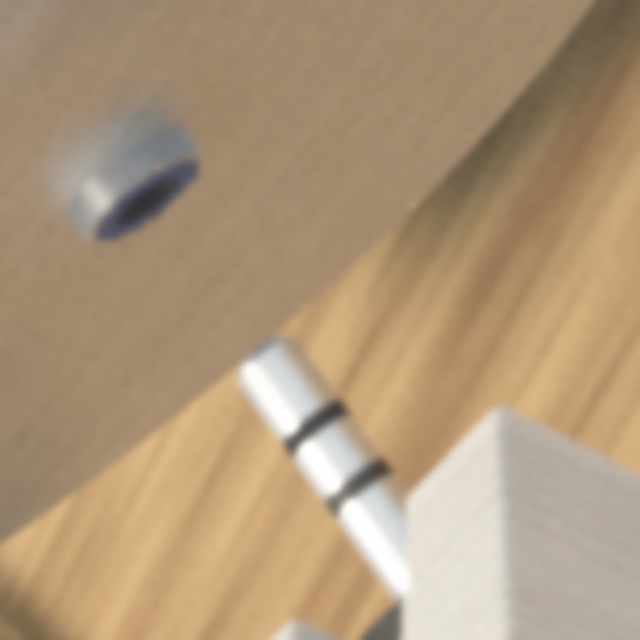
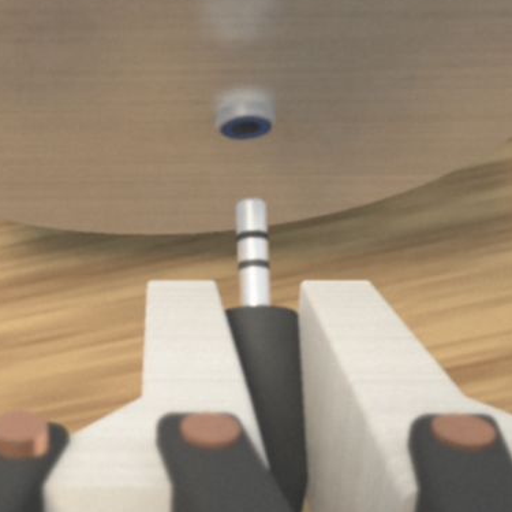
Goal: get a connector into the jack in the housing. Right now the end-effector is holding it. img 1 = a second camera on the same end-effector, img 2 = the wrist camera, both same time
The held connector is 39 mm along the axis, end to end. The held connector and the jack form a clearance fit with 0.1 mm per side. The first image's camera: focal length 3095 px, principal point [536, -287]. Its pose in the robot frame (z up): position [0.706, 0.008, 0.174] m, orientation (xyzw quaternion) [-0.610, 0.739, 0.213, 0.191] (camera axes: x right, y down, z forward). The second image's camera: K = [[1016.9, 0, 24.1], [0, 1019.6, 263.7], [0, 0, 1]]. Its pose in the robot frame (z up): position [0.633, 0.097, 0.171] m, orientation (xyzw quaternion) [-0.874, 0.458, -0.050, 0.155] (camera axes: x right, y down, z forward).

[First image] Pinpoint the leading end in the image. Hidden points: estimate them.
[260, 352]
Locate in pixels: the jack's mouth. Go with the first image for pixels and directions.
[147, 200]
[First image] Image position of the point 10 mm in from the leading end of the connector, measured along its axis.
[382, 519]
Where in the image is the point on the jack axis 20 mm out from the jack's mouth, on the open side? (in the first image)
[389, 526]
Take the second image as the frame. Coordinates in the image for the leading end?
[250, 201]
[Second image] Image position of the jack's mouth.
[245, 128]
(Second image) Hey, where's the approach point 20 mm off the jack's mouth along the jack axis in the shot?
[255, 286]
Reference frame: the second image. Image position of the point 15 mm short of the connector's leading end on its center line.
[256, 324]
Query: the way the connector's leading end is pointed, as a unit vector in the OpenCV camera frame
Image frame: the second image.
[0.03, -0.95, 0.32]
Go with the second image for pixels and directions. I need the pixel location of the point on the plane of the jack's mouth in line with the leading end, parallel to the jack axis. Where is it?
[246, 127]
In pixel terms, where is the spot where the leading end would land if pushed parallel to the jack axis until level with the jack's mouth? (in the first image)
[147, 199]
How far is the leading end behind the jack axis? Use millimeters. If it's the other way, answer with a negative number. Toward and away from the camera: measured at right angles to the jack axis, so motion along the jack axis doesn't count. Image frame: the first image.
0
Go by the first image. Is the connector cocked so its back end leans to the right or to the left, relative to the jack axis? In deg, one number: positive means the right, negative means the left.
0
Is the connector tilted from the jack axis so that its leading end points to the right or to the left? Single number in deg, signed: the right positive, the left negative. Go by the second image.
1
